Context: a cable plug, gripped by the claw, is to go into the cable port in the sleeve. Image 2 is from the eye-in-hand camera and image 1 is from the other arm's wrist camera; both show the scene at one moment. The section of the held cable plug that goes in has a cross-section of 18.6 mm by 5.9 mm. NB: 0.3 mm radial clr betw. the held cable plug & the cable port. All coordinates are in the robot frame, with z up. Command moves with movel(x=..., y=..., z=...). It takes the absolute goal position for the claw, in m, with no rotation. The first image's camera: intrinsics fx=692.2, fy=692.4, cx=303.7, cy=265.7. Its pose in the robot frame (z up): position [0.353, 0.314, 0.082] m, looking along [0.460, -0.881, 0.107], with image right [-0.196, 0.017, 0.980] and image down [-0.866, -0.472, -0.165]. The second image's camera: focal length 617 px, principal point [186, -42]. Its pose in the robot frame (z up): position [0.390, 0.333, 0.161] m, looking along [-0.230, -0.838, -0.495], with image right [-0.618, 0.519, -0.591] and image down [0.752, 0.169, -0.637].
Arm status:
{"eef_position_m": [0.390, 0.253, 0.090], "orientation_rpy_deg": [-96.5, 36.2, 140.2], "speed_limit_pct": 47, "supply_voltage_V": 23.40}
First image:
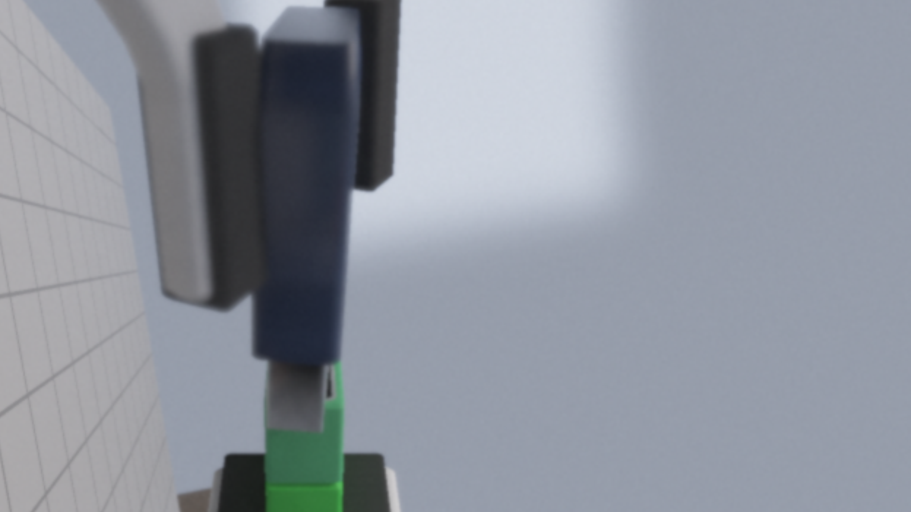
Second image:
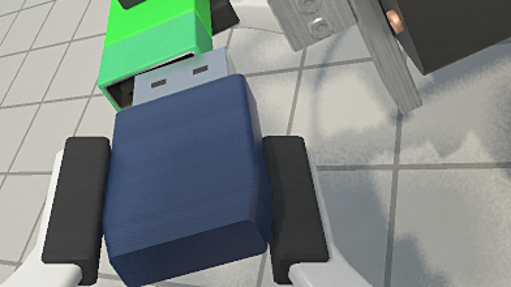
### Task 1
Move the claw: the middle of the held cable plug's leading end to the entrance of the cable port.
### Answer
movel(x=0.395, y=0.249, z=0.091)
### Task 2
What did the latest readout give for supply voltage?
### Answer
23.40 V
